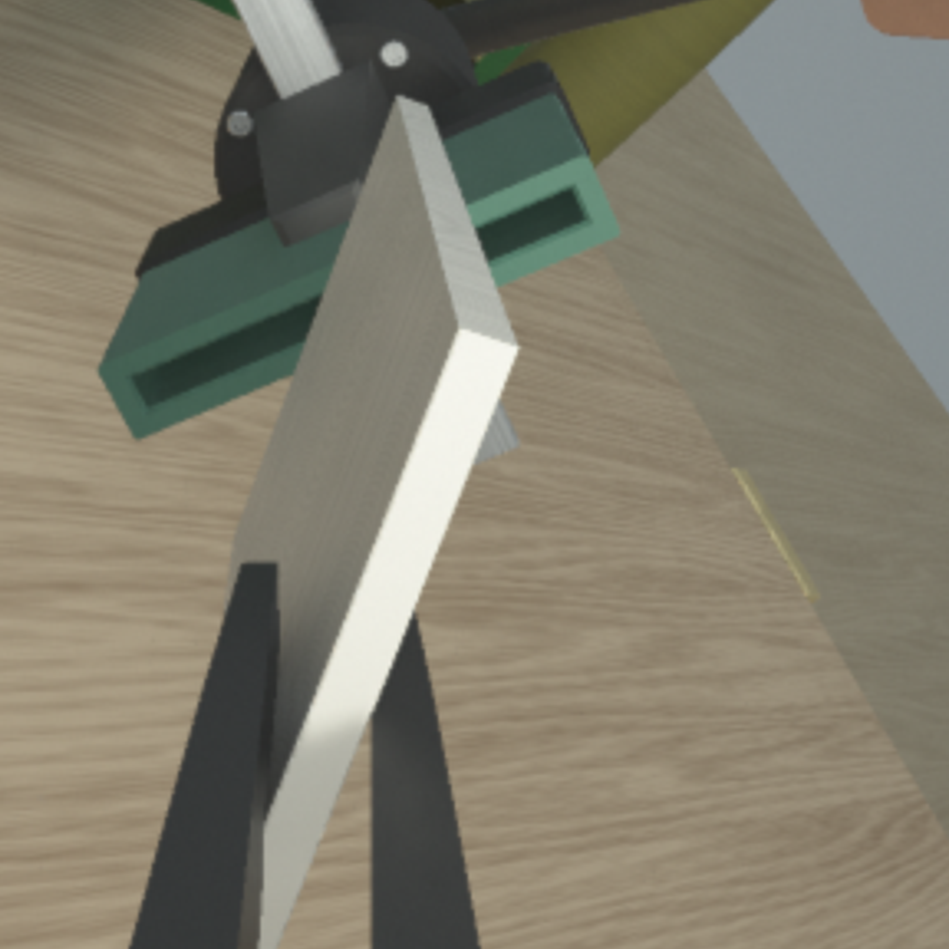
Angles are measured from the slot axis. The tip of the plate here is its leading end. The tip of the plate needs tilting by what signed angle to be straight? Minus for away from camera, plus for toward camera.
+3°
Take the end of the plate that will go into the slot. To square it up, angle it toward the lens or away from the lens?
Toward the lens
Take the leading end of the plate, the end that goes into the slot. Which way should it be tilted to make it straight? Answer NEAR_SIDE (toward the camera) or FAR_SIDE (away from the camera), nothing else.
NEAR_SIDE
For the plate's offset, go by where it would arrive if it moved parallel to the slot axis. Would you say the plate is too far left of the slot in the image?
Yes
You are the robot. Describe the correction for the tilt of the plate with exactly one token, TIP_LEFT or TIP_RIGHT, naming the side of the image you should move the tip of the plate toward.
TIP_RIGHT
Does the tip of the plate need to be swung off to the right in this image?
Yes.
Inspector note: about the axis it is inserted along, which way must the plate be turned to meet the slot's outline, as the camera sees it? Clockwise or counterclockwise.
clockwise
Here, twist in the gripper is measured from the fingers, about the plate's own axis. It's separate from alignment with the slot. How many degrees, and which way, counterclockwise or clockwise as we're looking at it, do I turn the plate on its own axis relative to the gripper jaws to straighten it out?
20 degrees counterclockwise
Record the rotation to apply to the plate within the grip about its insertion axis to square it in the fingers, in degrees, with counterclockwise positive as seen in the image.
+20°
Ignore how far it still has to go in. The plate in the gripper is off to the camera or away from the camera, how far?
Away from the camera, 2.3 mm.
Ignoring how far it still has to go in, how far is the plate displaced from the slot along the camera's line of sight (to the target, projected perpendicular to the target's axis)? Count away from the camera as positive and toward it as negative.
+2.3 mm
